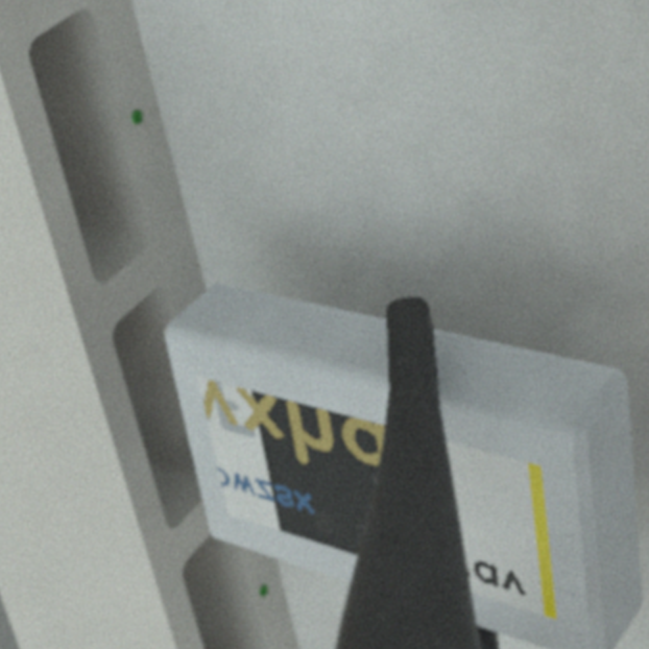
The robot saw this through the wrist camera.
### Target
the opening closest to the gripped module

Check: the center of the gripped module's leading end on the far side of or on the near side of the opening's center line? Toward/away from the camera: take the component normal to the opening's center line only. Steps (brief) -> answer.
Leading end at (210,411), opening at (167,409)
Gap along the axis ≈ 12.7 mm
Pushed straight in, it lands at (134,396)
Its miss has a component of 34.7 px to the near side
Scale that way ≈ 4.37 px/mm
Offset = 34.7 / 4.37 = 7.9 mm
Answer: Near side

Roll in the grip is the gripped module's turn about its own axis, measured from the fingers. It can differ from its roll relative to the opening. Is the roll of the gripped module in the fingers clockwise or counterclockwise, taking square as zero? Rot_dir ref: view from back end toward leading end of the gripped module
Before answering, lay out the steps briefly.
Across its leading end, its midline runs from (187,308) to (231,506)
Square in the fingers, that would run from (185,310) to (233,504)
So it's rolled about 2° clockwise
Answer: Clockwise
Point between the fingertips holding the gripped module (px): (441,453)
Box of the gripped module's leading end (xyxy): [163, 288, 252, 529]
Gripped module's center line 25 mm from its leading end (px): (374,456)
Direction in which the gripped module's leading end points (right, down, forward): [-0.79, -0.15, 0.60]
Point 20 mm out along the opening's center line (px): (287,433)
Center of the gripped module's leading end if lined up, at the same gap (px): (241,424)
